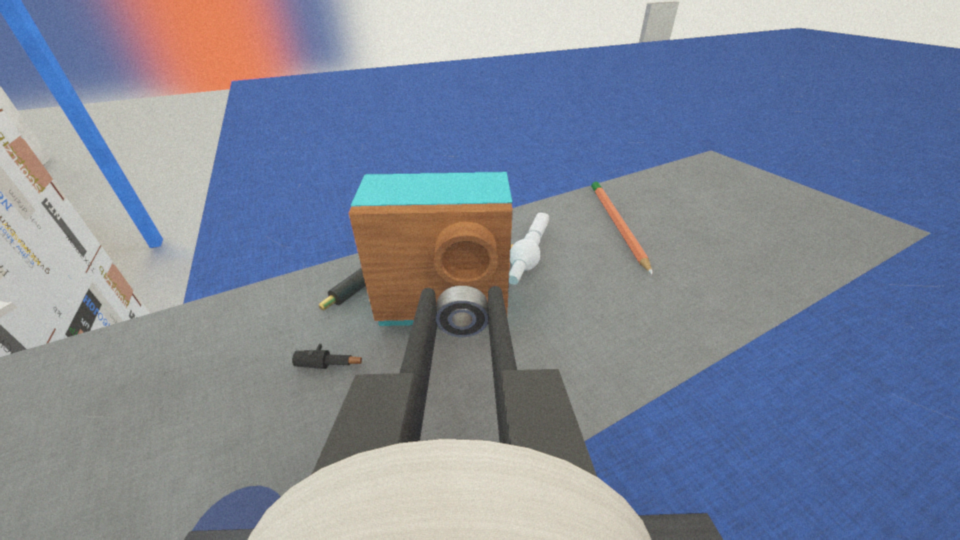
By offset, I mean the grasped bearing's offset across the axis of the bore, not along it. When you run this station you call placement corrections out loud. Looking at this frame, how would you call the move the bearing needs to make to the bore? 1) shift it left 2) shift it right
2
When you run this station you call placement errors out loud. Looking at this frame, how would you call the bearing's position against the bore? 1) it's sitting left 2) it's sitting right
1
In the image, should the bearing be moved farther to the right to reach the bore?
Yes
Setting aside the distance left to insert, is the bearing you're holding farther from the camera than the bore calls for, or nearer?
Farther
